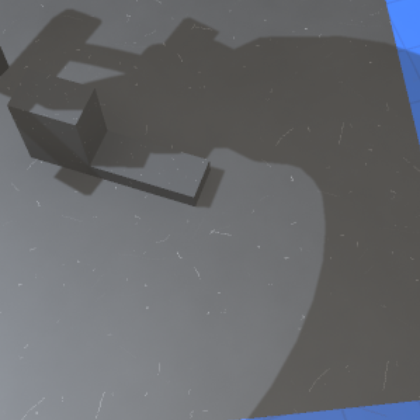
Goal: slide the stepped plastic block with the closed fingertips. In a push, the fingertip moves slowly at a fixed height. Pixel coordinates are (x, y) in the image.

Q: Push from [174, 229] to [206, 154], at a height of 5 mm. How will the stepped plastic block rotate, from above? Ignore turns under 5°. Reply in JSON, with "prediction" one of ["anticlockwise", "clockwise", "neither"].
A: {"prediction": "anticlockwise"}
